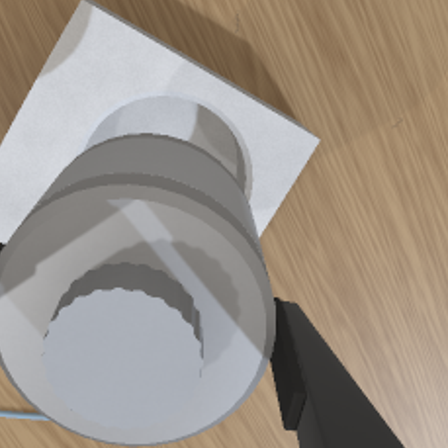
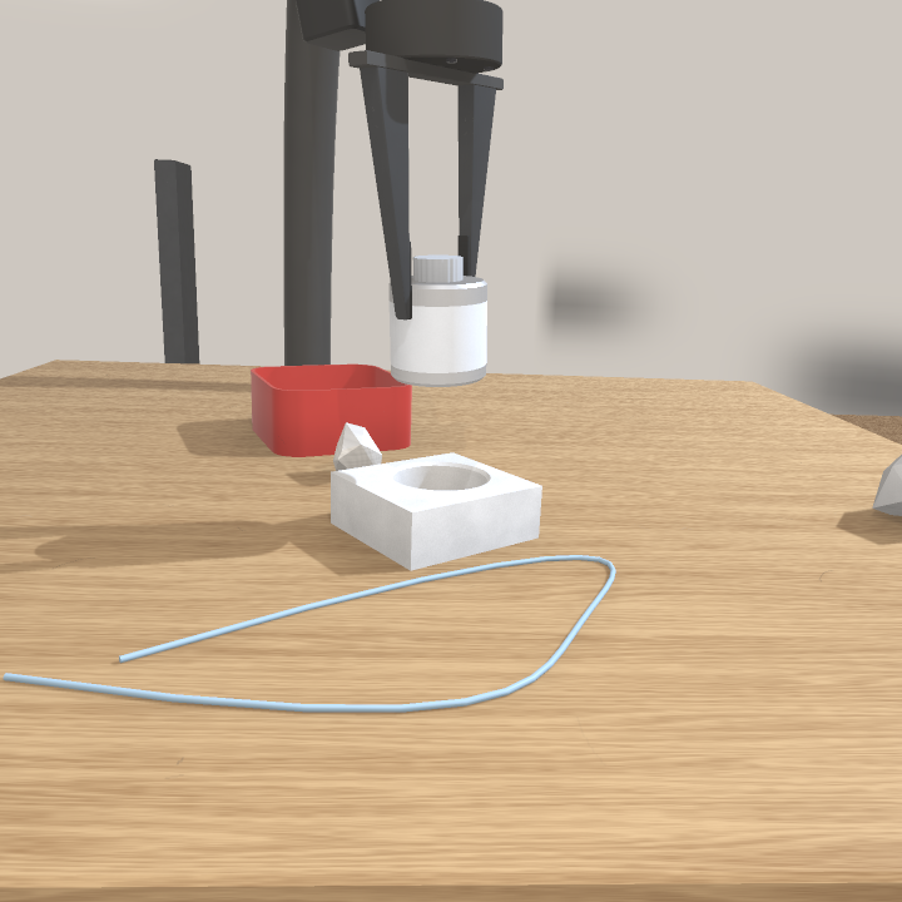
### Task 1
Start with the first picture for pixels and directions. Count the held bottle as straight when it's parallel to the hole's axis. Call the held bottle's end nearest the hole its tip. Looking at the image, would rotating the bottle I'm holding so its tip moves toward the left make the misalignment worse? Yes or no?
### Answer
No
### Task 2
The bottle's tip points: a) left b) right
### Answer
b
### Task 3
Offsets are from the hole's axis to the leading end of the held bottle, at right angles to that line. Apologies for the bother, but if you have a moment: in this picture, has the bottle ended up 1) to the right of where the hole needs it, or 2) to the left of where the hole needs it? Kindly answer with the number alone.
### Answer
2
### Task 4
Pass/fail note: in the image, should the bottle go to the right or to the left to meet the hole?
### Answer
To the right
